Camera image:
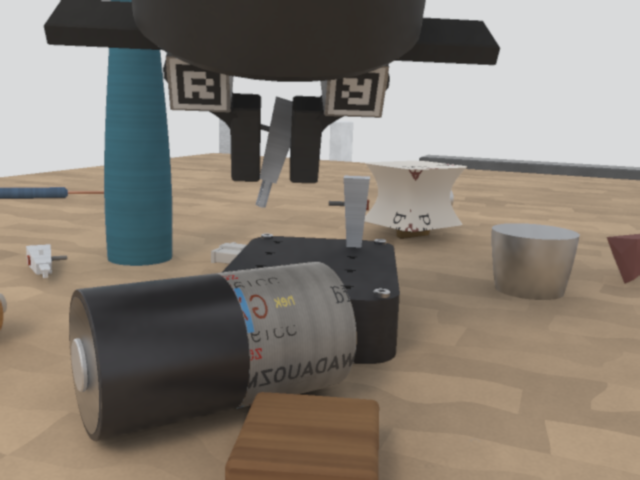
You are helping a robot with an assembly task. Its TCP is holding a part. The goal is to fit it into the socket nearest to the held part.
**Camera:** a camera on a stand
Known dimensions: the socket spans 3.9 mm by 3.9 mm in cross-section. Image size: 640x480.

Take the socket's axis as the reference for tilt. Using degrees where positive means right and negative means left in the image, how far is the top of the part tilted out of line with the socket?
15°

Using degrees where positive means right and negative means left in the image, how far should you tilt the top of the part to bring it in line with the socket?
-15°

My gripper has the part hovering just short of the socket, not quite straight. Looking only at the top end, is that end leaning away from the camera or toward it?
Away from the camera.

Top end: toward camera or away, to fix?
toward
